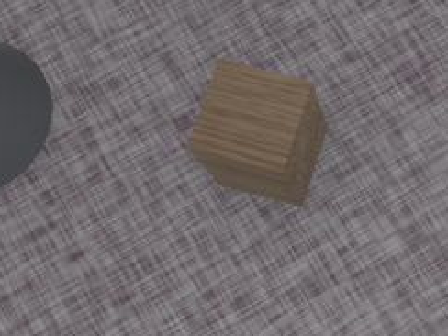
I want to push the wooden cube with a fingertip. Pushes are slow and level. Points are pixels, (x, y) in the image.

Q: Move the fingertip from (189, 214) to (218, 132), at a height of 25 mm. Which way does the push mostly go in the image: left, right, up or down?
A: up

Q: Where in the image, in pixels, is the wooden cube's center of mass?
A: (262, 136)

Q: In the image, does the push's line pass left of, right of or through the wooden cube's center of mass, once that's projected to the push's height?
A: Left of it

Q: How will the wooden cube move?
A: It slides, and turns clockwise by about 25° (seen from above).
